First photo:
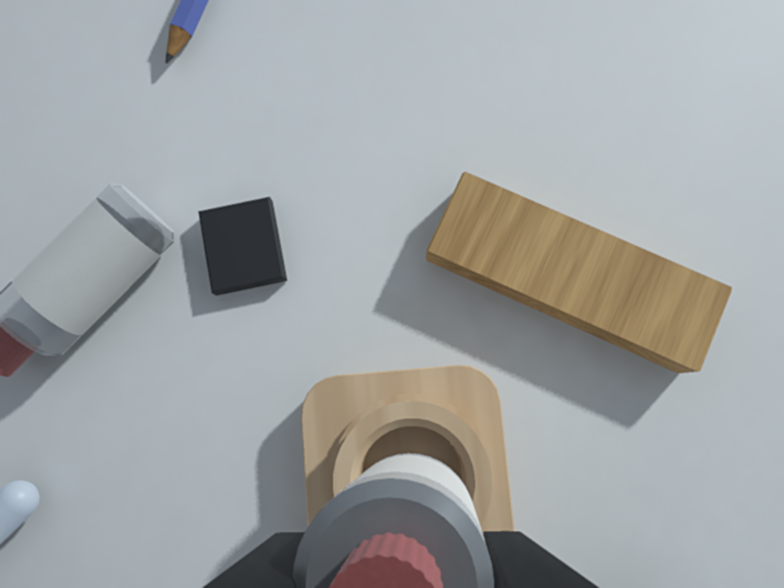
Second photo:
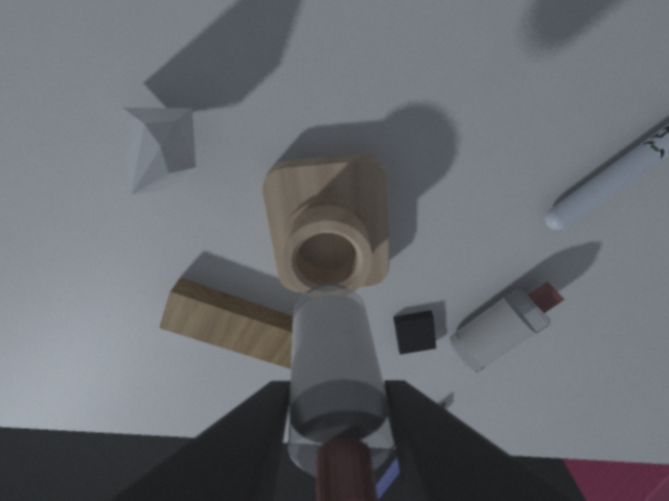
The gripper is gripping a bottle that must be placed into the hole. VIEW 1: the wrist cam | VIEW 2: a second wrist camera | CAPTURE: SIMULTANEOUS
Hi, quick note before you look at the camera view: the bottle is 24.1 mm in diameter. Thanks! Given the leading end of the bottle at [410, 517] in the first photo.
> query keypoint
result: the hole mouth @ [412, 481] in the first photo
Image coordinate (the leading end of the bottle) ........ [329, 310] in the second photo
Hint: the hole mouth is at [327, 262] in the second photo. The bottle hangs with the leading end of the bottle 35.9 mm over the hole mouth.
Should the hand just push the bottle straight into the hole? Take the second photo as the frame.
No. Tilt the bottle's tail end 3.0 degrees to the left, pivoting on its leading end. Shift the bottle 2 mm away from the viewer. Then push it straight in.
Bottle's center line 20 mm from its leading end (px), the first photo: [404, 537]
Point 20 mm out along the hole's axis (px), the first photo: [413, 493]
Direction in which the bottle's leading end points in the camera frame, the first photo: [0.07, 0.17, 0.98]
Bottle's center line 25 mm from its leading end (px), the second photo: [334, 367]
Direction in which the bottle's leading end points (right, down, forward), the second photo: [-0.07, -0.49, 0.87]
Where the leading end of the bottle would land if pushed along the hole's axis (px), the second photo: [328, 257]
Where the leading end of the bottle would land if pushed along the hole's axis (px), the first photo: [409, 491]
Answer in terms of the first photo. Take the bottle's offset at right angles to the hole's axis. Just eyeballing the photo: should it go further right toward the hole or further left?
It should go further right.
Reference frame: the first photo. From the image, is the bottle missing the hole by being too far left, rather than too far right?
Yes
